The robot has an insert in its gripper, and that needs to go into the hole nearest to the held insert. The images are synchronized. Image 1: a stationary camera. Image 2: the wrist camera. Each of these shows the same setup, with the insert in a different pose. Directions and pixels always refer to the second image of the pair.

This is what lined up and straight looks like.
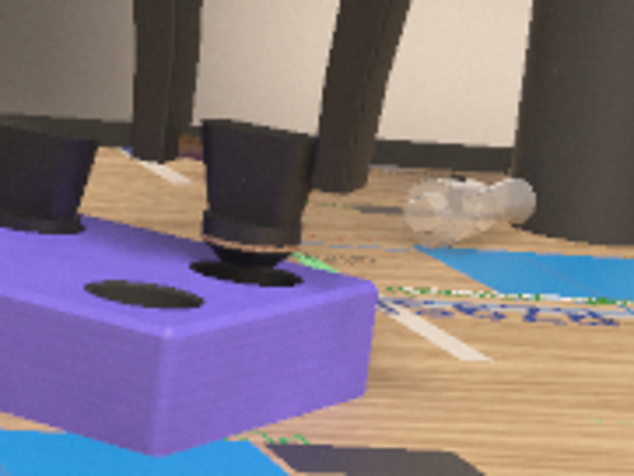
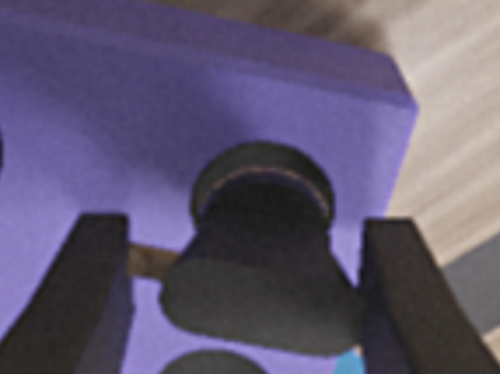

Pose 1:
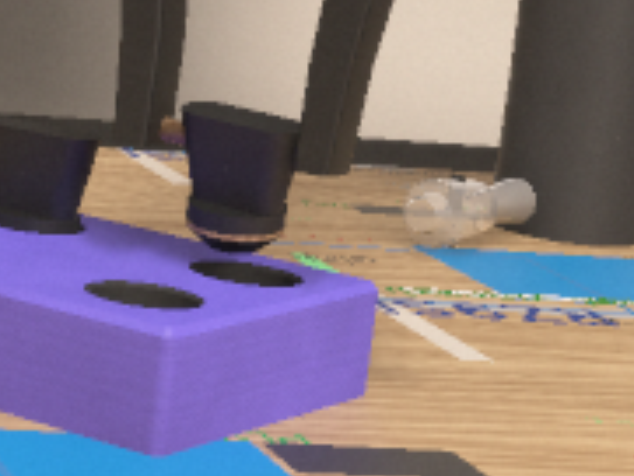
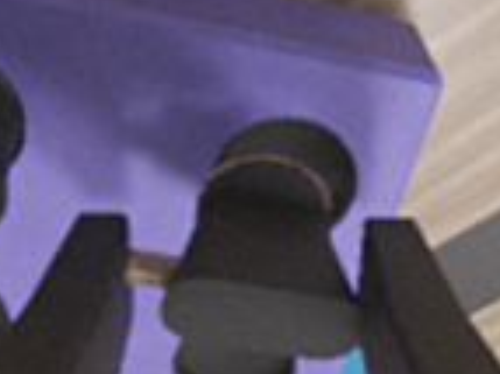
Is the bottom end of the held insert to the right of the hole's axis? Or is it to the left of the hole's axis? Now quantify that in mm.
4.1 mm left

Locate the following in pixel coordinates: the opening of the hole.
[284, 184]

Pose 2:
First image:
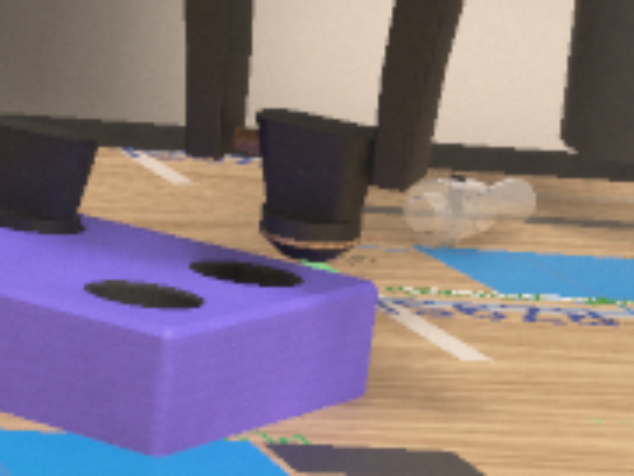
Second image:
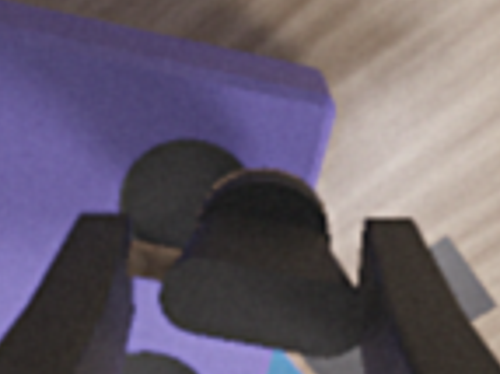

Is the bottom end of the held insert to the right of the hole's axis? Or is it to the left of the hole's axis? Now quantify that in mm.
13.4 mm right

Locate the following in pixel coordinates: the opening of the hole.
[189, 208]

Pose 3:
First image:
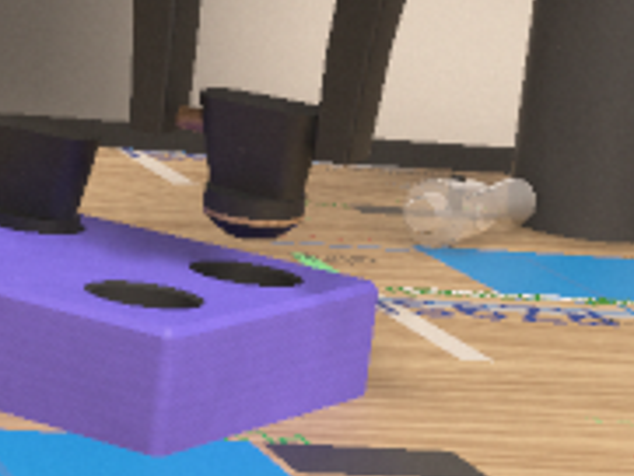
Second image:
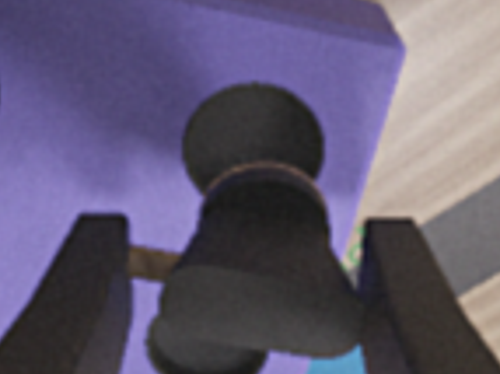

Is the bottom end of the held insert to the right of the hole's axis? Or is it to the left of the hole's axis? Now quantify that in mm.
1.7 mm right

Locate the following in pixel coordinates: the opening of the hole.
[253, 151]
